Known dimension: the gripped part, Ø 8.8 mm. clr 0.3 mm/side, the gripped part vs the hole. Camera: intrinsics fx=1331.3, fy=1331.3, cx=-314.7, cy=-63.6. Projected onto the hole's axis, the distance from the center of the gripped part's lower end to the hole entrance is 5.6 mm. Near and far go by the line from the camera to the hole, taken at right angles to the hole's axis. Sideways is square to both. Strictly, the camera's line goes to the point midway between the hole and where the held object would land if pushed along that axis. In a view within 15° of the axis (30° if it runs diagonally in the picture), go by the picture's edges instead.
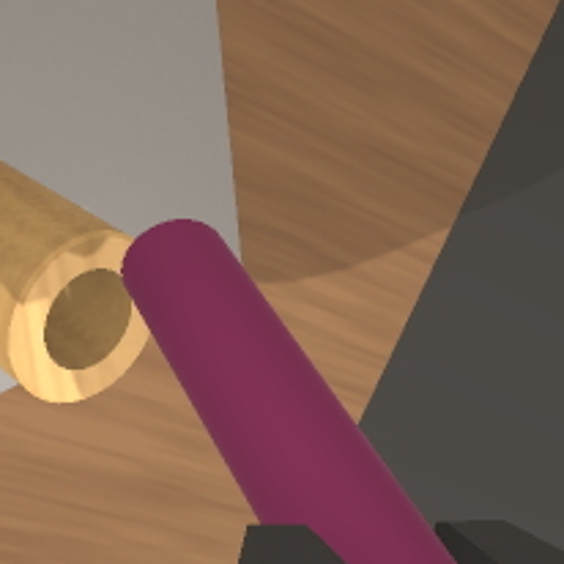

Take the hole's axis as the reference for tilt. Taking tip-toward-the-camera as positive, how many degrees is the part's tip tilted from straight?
-11.3 degrees
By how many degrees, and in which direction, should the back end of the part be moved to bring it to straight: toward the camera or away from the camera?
11.3°, away from the camera
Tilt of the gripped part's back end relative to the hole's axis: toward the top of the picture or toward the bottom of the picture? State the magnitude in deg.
Down, 19.4°
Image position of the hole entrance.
[88, 319]
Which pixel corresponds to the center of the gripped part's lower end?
[173, 264]
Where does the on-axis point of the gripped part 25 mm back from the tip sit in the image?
[323, 496]
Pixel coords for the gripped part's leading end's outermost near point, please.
[138, 236]
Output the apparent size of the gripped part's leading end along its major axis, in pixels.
109 px
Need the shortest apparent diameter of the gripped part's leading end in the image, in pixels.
84 px
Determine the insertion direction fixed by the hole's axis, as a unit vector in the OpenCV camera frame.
[-0.40, -0.21, 0.89]
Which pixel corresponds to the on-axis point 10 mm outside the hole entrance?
[172, 378]
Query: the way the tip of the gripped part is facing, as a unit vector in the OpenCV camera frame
[-0.05, -0.38, 0.92]
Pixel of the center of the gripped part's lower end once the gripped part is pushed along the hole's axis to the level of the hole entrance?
[126, 236]
